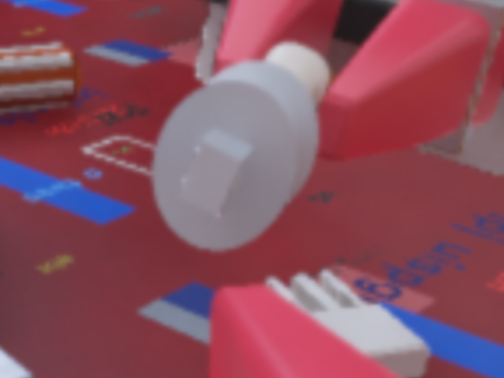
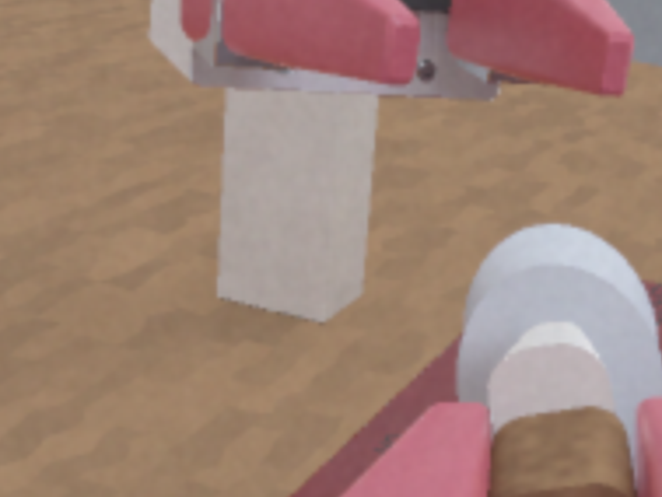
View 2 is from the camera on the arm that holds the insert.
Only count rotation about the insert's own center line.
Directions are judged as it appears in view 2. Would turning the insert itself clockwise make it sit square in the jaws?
yes
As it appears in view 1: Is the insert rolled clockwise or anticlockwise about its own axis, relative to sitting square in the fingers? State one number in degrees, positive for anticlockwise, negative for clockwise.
-8
